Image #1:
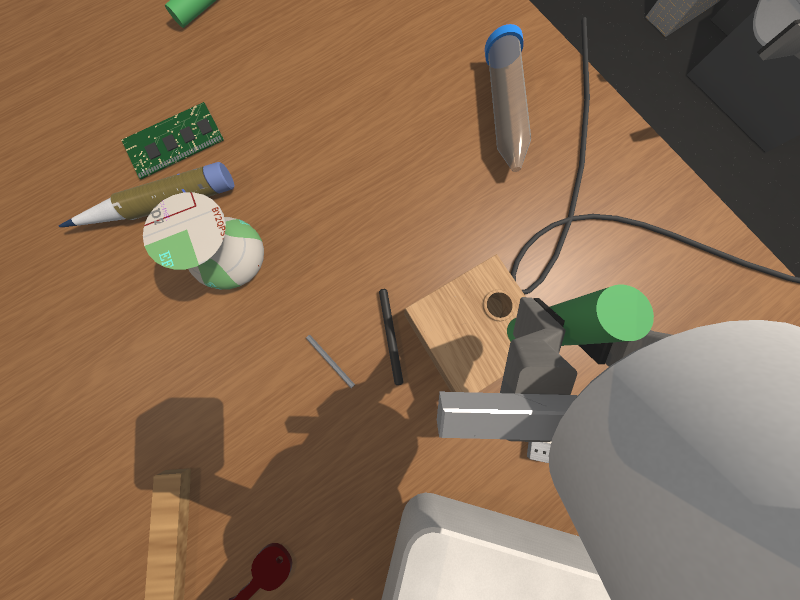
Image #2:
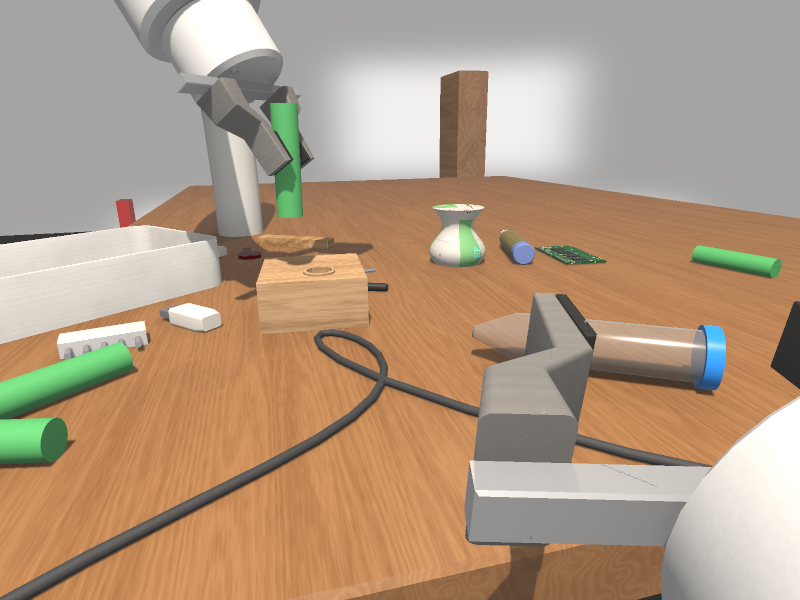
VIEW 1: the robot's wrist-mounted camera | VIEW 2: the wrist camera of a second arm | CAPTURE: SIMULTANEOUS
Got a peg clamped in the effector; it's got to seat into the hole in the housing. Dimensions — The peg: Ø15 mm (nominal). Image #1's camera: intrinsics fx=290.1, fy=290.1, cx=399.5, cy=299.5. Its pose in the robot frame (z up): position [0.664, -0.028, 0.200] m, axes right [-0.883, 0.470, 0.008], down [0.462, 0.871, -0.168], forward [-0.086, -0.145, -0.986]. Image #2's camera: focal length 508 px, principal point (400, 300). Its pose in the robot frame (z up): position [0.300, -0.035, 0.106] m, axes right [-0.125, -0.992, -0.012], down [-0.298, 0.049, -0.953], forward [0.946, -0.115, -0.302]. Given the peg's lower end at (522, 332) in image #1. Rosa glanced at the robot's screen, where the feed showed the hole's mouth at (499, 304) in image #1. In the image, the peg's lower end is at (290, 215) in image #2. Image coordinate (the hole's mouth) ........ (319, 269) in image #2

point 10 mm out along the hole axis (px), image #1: (505, 302)
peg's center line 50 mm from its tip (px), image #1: (593, 318)
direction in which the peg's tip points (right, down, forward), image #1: [-0.02, 0.19, 0.98]
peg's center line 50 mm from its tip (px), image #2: (285, 126)
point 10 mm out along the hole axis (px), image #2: (318, 253)
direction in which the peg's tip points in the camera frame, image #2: [-0.01, 0.95, 0.32]
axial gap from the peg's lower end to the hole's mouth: 31.3 mm
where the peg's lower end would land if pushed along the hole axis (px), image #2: (294, 267)
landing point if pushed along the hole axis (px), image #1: (499, 335)
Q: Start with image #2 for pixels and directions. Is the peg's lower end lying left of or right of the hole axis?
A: left
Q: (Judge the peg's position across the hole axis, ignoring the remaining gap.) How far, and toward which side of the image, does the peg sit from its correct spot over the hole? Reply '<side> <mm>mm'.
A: left 14.6mm
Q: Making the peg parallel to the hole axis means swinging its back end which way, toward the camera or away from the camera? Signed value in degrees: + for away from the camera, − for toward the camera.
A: 1
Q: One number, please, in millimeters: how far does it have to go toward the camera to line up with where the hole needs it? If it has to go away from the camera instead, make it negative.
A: +10.3 mm
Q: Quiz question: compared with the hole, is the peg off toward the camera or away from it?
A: Away from it
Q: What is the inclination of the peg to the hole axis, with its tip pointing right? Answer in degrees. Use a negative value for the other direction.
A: -1
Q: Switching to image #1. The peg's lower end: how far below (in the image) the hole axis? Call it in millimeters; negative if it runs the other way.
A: 16.9
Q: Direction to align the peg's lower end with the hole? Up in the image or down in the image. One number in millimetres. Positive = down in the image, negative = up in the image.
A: -16.9
